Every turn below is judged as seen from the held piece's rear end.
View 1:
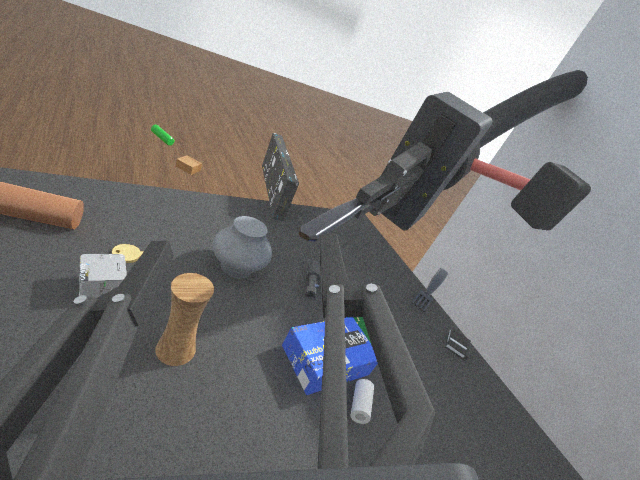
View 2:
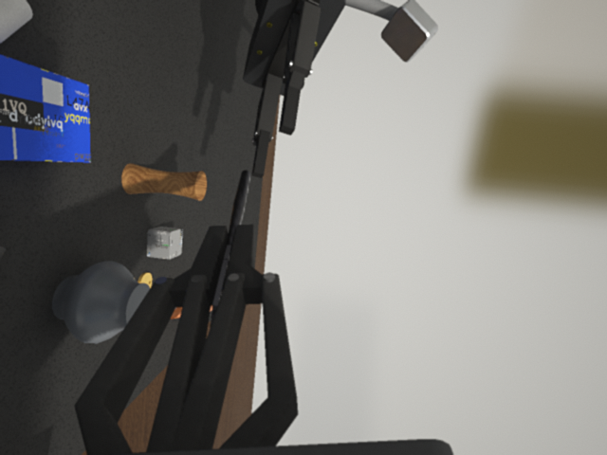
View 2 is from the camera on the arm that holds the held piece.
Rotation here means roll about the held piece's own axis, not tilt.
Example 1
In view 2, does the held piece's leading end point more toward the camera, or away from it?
away
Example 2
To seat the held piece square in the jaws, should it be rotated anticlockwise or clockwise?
anticlockwise
